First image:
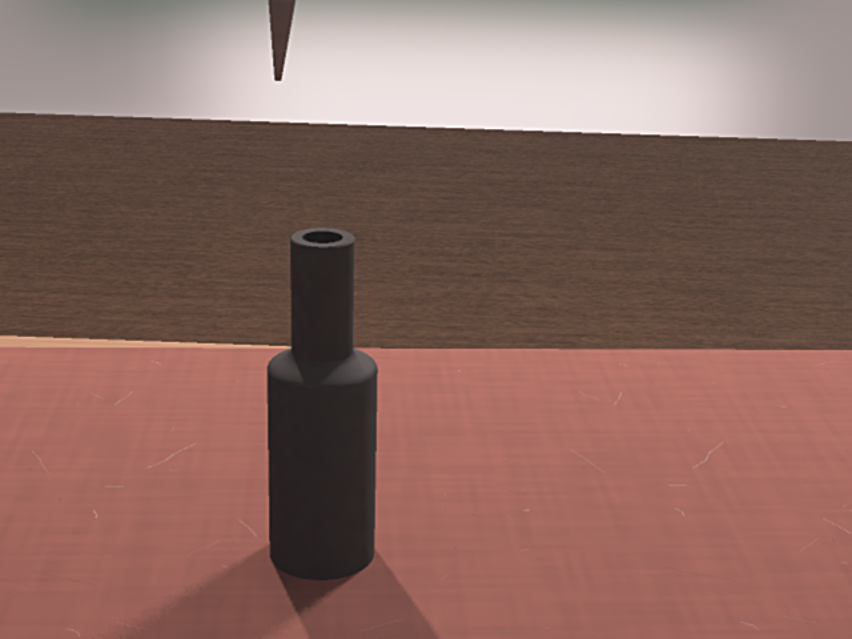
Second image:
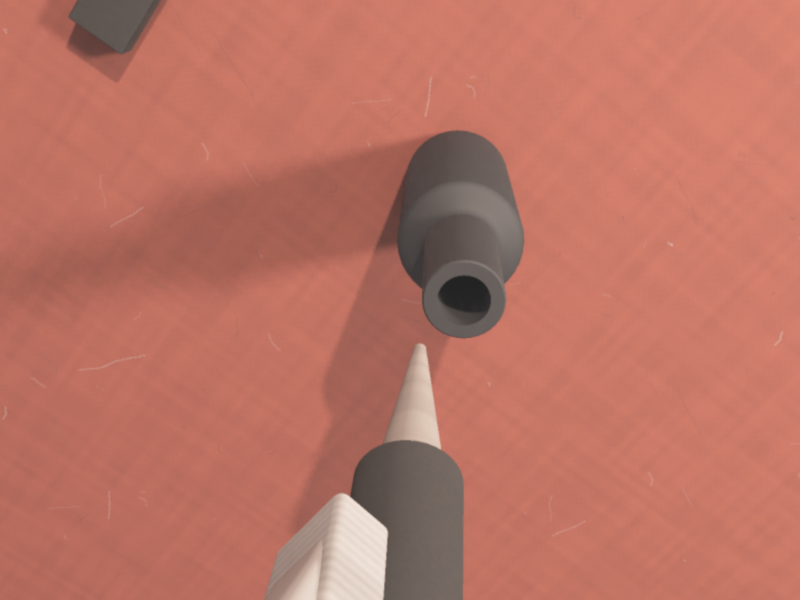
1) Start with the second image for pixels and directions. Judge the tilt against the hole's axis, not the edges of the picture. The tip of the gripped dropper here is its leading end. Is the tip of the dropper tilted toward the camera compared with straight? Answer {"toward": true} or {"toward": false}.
{"toward": true}
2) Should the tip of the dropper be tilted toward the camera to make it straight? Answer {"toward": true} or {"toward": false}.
{"toward": false}
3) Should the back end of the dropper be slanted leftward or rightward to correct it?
It should be slanted rightward.
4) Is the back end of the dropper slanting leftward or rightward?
It slants leftward.
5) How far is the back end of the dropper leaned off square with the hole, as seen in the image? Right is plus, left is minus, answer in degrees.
-1.5°
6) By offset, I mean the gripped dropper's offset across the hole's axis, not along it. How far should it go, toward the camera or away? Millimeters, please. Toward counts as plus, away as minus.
-9 mm
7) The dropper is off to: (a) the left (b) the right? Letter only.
a
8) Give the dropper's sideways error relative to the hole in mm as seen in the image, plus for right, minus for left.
-8 mm
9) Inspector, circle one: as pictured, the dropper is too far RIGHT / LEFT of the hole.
Left
